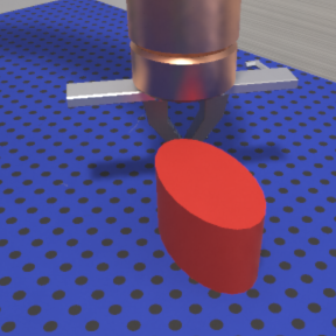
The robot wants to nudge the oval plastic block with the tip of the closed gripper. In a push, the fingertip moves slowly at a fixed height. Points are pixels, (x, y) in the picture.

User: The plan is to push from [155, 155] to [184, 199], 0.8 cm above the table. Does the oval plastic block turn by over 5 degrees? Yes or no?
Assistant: No

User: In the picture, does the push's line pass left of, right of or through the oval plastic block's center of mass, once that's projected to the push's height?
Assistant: Through it

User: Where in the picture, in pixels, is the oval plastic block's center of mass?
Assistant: [206, 211]
